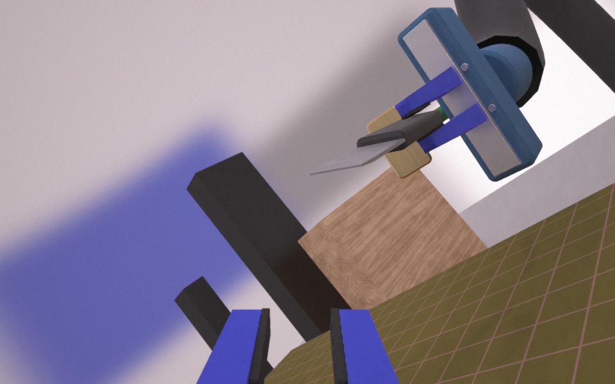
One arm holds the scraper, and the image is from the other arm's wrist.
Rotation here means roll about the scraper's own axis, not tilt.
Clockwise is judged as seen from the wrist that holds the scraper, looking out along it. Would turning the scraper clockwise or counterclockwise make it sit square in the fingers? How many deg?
21 degrees clockwise

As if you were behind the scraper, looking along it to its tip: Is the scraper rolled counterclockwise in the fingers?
Yes

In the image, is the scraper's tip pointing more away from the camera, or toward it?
Toward
